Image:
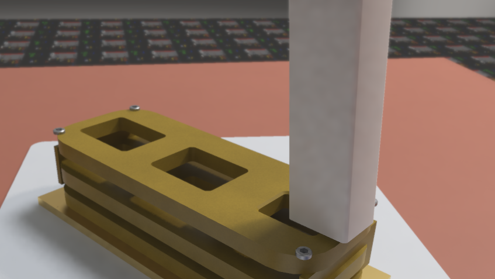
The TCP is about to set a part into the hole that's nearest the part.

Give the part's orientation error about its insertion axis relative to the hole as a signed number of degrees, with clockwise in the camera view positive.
3.8°
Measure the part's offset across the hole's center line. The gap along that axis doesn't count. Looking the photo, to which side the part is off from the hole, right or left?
Right
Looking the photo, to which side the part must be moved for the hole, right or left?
Left
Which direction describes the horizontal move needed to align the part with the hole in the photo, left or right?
Left
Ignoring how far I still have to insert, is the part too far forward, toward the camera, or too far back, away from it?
It's too far forward.
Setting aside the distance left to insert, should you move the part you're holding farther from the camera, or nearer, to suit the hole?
Farther
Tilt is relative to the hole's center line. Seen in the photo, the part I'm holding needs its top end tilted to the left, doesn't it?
No
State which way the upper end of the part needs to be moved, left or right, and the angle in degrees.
Right, 4.6 degrees
